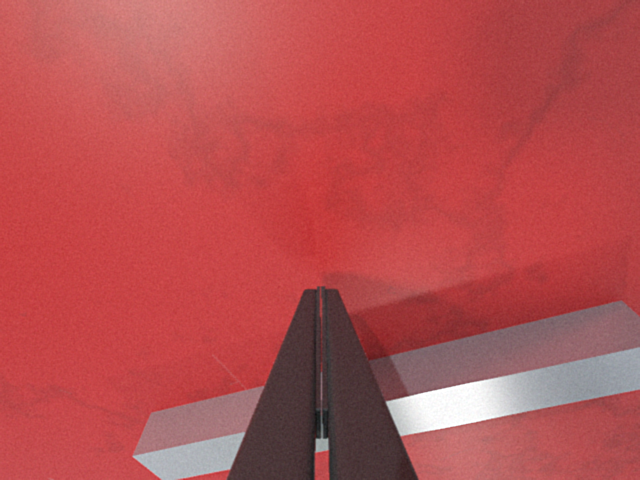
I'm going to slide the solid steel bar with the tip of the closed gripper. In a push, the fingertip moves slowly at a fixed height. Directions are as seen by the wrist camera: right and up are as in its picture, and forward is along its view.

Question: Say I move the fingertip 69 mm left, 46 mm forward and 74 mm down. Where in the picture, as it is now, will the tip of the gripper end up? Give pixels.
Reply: (166, 447)

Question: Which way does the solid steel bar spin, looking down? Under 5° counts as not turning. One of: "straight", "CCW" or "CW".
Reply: CCW

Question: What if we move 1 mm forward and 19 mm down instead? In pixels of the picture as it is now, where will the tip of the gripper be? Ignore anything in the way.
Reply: (320, 360)

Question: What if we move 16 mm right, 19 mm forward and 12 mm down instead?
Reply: (364, 324)

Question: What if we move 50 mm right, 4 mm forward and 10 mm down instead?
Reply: (474, 327)
